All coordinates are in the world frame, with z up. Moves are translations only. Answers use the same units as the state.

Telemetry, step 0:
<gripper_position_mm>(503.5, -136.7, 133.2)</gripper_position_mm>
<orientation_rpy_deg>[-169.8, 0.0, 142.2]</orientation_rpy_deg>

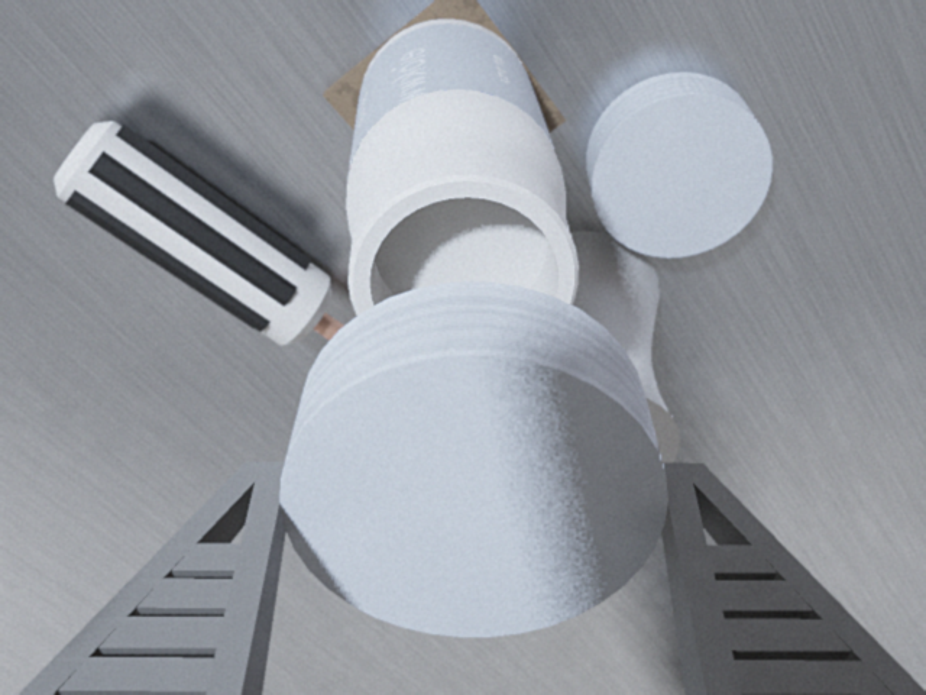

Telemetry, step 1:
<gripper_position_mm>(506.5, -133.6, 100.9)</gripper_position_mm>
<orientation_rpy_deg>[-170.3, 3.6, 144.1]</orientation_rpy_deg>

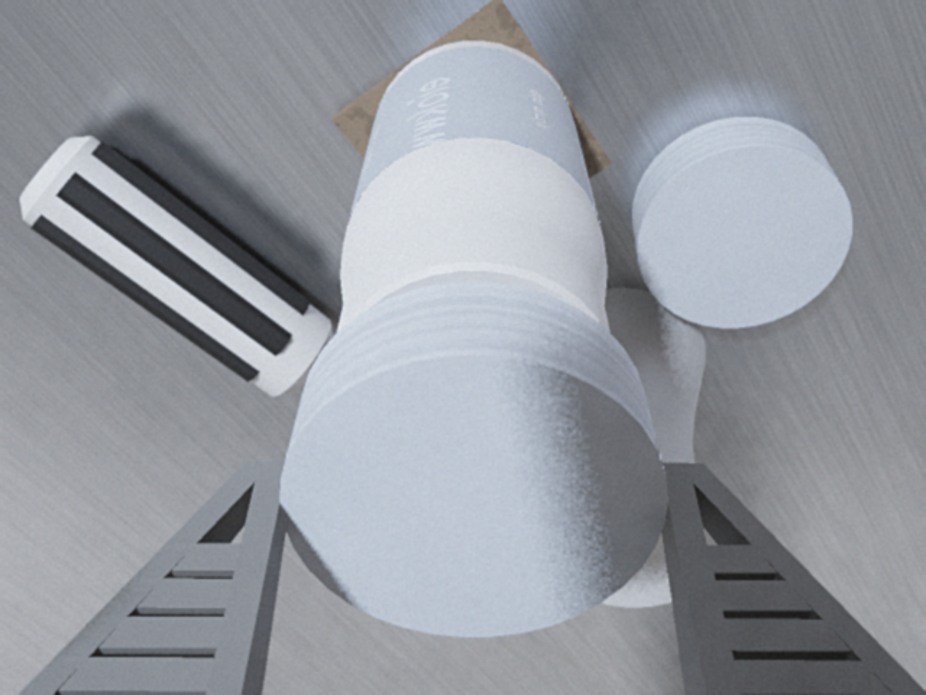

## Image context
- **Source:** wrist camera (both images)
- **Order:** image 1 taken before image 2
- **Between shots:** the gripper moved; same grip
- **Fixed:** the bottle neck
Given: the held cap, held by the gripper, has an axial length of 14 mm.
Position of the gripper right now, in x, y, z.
(506.5, -133.6, 100.9)

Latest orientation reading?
[-170.3, 3.6, 144.1]

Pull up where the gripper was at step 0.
(503.5, -136.7, 133.2)

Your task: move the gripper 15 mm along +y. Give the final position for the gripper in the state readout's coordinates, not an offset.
(506.5, -118.6, 100.9)
